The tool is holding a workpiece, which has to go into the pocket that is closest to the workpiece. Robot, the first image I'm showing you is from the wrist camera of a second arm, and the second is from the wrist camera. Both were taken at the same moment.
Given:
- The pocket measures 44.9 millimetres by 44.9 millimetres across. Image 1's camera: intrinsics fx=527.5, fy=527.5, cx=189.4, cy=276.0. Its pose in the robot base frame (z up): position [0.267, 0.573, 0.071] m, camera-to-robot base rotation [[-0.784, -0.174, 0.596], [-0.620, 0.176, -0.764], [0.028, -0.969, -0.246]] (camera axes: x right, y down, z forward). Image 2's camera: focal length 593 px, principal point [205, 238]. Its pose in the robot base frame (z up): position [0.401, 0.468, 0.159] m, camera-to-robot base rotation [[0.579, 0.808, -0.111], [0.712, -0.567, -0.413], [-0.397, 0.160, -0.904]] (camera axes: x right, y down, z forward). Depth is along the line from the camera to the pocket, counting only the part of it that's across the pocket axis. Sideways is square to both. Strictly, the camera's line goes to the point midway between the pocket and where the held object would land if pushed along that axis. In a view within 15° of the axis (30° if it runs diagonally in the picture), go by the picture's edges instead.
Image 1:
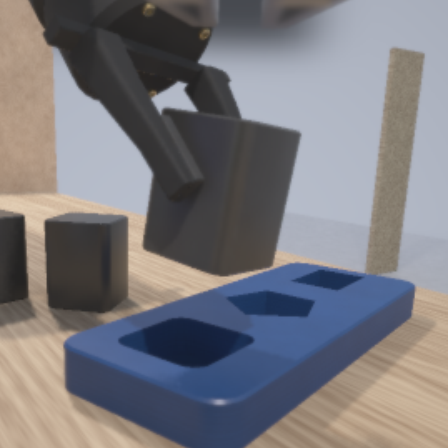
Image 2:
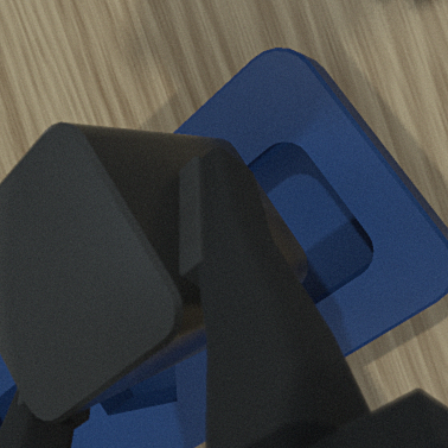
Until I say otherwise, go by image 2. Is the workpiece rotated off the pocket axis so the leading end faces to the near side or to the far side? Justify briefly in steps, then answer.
If it were straight, the workpiece would be seen about 25° from end-on
It's seen about 31° from end-on
Its back end leans 31 - 25 = 6° to the far side, so its leading end points to the near side
Answer: near side

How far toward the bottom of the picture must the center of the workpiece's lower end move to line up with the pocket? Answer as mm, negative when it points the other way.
6.1

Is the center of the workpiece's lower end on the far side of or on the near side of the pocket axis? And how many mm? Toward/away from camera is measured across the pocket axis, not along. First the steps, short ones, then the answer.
Image 2: leading end at [208, 246], pocket at [276, 238]
Image 1: leading end at [208, 257], pocket at [187, 339]
Let g be the gap along the axis, d the offset away from image 2's camera, and s the offset downward in image 2
s ≈ -6.1 mm
In image 2 it looks 15.4 mm out along the axis: 0.33 g + 0.94 d + 0.05 s = 15.4
In image 1 it looks 32.4 mm out along the axis: 0.93 g + 0.24 d + 0.27 s = 32.4
Solving: g = 35.5 mm, d = 4.2 mm
Answer: 4.2 mm to the far side

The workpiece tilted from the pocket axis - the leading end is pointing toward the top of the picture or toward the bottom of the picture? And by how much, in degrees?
6 degrees down

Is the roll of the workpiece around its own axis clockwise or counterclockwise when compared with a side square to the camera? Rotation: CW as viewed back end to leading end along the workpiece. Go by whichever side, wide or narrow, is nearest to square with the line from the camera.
counterclockwise
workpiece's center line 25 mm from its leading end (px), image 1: [219, 194]
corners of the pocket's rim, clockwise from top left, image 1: [109, 340], [179, 315], [261, 338], [197, 371]
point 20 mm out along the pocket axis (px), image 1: [188, 293]
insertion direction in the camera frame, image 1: [-0.03, 0.97, 0.25]
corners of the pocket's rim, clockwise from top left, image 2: [180, 221], [289, 129], [386, 257], [263, 338]
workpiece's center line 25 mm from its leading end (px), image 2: [148, 259]
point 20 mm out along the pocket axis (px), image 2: [254, 250]
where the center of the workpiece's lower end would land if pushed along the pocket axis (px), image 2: [254, 226]
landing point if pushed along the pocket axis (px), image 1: [204, 341]

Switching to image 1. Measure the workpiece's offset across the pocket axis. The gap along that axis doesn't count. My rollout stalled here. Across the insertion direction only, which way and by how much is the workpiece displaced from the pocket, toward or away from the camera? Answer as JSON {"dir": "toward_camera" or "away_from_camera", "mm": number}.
{"dir": "toward_camera", "mm": 1.5}

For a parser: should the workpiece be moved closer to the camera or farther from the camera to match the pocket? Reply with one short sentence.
It should be moved farther from the camera.
